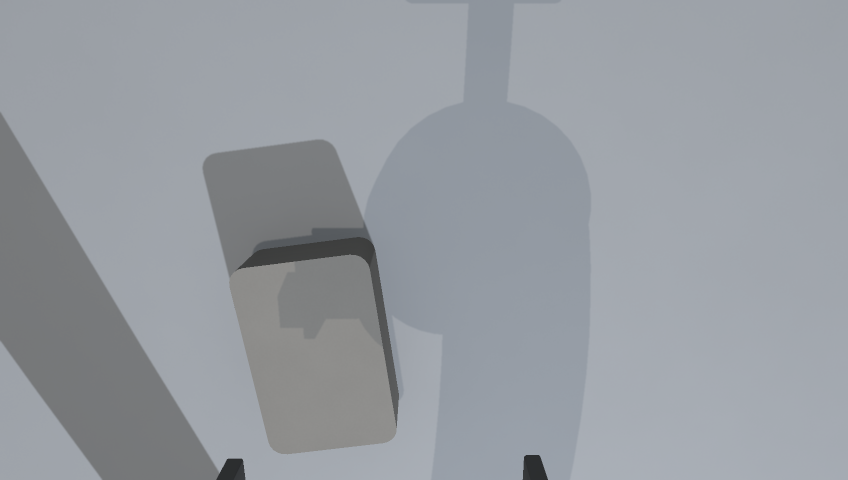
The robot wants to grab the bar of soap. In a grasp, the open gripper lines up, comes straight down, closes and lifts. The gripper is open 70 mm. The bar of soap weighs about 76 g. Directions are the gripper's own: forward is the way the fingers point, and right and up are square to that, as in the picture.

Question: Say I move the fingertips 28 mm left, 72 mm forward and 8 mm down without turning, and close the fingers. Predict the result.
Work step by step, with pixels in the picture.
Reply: Open fingertips: (235, 358) and (414, 356)
Their height above the table: 17 mm
Way in: clear.
The fingers overlap it by 7 mm from their tips.
Width at the pads: 52 mm
Once gripped, the pads press on it about 5° from head-on.
Weight: about 76 g
Center of mass: (322, 345), 3 mm horizontally from the middle of where it's gripped
The pads can hold that.
Answer: It's held firmly, and lifts cleanly.
